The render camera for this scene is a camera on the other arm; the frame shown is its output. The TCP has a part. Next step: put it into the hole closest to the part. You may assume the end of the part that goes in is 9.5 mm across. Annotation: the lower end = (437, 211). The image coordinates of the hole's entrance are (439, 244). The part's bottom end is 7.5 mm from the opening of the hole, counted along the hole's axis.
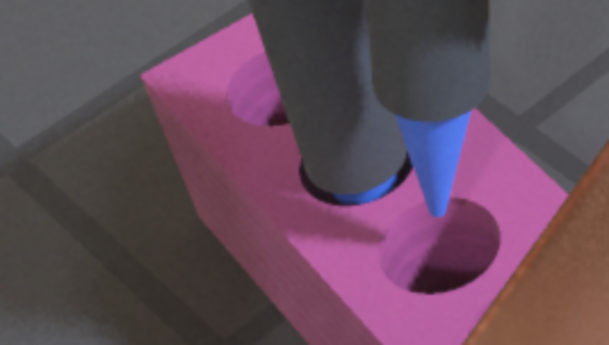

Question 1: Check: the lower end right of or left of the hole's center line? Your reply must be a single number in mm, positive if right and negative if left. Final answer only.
+0.7

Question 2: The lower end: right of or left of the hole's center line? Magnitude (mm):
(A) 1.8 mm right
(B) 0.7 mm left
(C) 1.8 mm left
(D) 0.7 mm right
D

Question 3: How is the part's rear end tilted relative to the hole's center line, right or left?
right

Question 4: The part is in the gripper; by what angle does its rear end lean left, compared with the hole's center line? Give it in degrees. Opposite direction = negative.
-8

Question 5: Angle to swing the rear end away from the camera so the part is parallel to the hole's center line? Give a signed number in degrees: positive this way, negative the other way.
0

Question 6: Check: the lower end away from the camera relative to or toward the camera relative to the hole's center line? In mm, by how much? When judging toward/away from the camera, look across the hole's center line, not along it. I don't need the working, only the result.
toward, 1.3 mm

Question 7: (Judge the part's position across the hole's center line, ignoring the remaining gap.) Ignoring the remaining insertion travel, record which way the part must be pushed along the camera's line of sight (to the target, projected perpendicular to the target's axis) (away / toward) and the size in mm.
Away, 1.3 mm

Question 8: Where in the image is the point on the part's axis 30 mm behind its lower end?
(429, 18)

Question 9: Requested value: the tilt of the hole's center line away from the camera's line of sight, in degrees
40 degrees

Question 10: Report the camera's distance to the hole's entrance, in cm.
21.7 cm

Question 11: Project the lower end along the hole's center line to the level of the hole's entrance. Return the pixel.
(448, 251)
